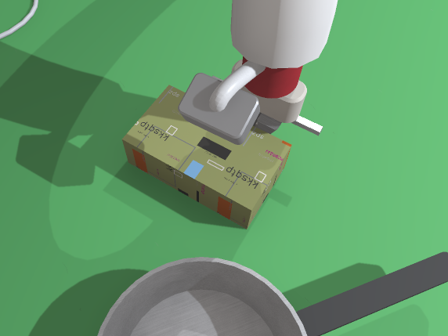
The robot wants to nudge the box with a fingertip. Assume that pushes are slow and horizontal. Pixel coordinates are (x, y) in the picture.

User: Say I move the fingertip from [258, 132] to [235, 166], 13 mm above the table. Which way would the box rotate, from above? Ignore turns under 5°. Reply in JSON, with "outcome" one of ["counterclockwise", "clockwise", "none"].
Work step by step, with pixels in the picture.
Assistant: In the picture, it goes mostly down.
The center of mass is at [206, 154]. Projected to the push's height, it's at [206, 159].
The push's line passes right of the center of mass.
Pushing down, right of the center of mass, turns it clockwise.
Answer: {"outcome": "clockwise"}
